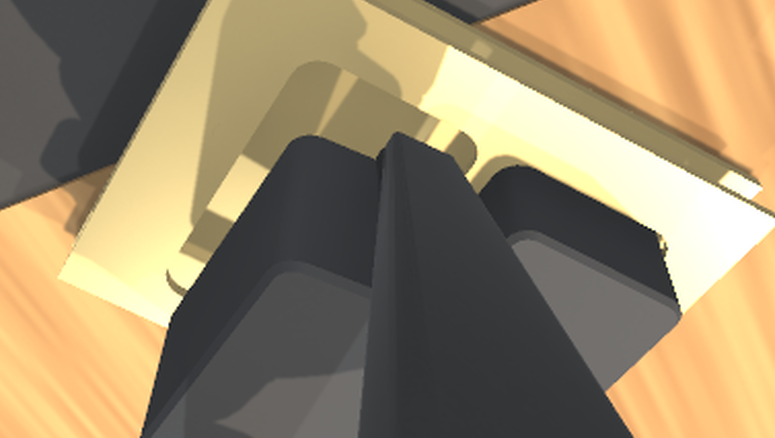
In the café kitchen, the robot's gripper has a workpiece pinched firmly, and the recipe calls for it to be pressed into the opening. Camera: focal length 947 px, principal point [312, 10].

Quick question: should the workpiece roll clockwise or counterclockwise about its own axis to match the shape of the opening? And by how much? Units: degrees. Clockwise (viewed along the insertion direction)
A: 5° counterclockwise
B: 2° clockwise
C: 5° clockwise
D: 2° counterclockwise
B
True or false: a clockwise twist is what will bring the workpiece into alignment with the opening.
True
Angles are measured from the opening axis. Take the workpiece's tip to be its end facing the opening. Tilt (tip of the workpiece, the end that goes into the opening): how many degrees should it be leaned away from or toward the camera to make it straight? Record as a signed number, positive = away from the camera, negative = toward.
9°
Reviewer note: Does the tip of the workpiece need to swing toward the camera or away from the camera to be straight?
The tip needs to swing 9° away from the camera.
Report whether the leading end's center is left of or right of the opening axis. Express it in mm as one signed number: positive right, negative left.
1.1
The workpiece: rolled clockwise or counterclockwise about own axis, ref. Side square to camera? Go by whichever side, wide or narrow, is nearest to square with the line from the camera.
clockwise
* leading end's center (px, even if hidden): [313, 267]
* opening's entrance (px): [312, 219]
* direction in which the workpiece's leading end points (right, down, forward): [0.10, -0.60, 0.80]
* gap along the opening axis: 9.8 mm
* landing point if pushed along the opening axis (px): [319, 224]
